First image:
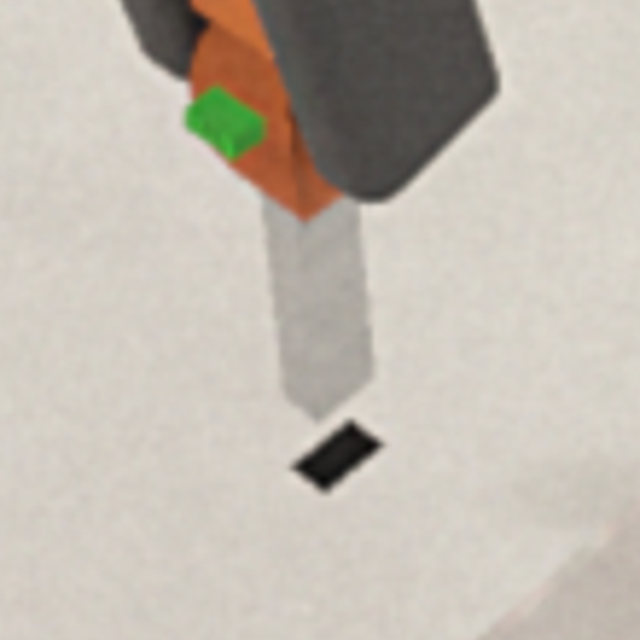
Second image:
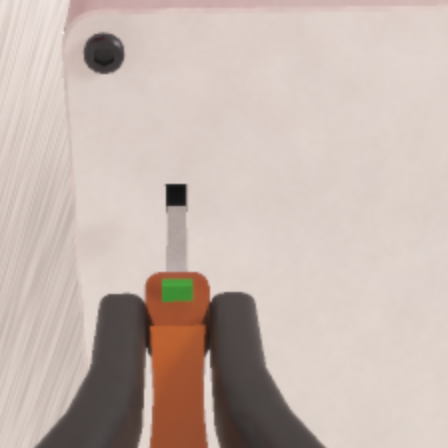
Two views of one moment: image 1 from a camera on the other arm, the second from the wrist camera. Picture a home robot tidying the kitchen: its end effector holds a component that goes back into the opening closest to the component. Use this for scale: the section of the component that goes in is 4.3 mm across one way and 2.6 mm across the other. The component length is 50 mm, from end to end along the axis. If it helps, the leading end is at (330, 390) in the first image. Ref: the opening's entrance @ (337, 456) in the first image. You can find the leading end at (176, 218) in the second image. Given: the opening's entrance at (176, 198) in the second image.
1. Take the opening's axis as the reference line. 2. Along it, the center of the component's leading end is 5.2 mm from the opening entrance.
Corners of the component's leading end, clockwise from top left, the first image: (284, 400), (343, 355), (376, 379), (317, 425)
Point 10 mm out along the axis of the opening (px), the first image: (323, 326)
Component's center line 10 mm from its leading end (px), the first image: (315, 255)
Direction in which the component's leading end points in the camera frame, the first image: [0.06, 0.84, 0.54]
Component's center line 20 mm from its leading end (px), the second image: (177, 309)
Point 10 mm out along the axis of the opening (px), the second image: (176, 238)
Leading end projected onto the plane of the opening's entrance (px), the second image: (176, 198)
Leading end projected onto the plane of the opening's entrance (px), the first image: (337, 456)
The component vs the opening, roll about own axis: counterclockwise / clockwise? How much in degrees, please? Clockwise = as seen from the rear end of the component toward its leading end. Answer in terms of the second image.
0.0°
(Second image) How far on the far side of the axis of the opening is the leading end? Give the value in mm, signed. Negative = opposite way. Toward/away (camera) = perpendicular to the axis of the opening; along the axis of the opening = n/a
0.0
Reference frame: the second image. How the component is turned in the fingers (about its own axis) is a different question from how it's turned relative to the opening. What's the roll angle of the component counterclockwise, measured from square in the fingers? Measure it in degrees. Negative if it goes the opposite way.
0.0
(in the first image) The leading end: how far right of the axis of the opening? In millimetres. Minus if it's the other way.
0.0
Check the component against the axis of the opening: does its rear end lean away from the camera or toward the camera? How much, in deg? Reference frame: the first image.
0.0°
